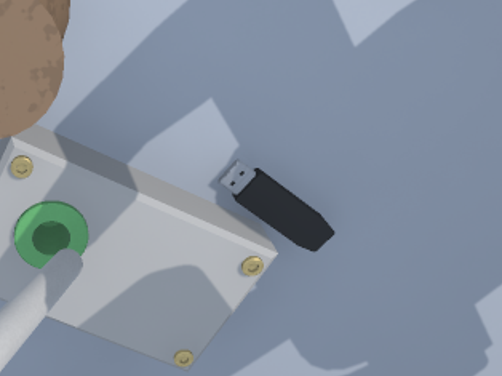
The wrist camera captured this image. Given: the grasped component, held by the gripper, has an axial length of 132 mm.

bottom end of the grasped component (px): [67, 263]
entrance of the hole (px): [51, 238]
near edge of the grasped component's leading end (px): [67, 248]
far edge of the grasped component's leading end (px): [67, 278]
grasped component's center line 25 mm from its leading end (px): [43, 290]
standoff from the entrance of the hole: 5 mm
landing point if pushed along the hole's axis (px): [66, 255]
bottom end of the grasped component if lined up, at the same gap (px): [51, 247]
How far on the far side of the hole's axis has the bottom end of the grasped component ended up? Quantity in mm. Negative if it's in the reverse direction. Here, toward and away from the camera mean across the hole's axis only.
6
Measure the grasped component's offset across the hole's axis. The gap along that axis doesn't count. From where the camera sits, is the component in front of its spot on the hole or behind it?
behind
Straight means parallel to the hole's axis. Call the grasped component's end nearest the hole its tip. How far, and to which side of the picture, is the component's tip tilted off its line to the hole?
15.1° to the right
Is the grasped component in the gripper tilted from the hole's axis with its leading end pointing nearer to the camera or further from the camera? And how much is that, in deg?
15.4° further
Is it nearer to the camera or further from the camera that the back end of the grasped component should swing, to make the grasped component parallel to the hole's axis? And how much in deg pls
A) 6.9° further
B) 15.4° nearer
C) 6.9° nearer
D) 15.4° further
D
